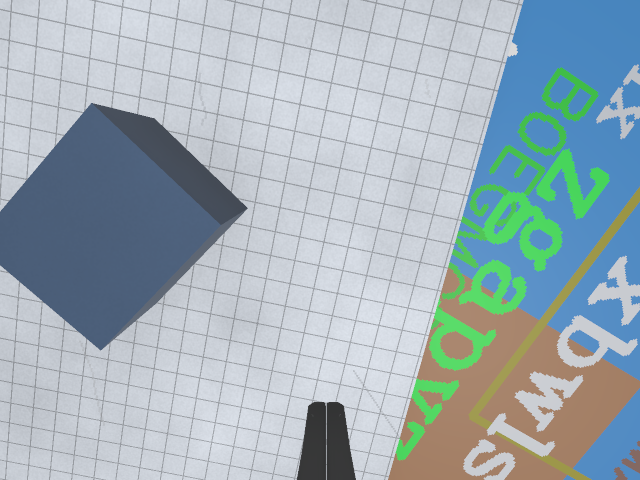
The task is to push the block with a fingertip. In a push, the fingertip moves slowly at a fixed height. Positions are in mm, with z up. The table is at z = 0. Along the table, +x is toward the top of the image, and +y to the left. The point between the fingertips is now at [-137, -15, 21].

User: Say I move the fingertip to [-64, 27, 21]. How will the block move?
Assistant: It slides, and turns counterclockwise by about 45° (seen from above).
